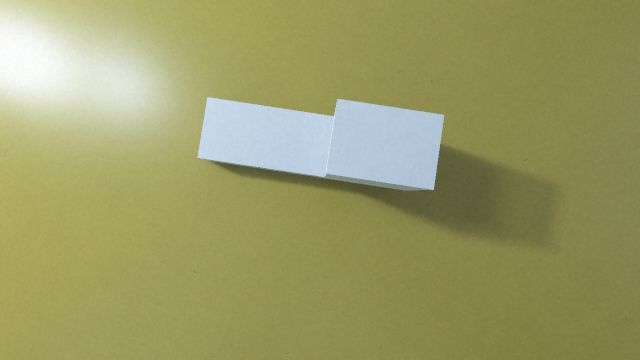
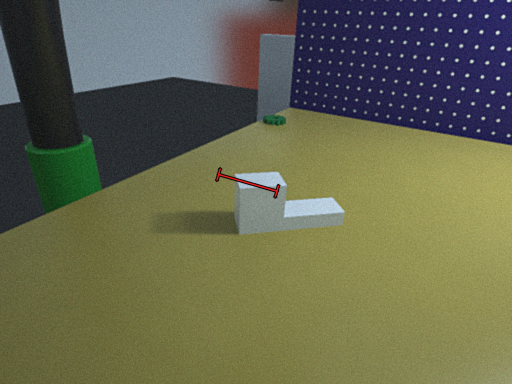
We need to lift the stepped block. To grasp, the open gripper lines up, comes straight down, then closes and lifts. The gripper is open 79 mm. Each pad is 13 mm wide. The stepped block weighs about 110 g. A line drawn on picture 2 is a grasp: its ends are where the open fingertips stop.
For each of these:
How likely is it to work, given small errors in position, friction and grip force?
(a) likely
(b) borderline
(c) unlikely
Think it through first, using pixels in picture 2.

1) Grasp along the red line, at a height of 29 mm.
Open fingertips: (218, 174) and (276, 191)
Way in: a finger hits the stepped block at (277, 173).
Answer: c
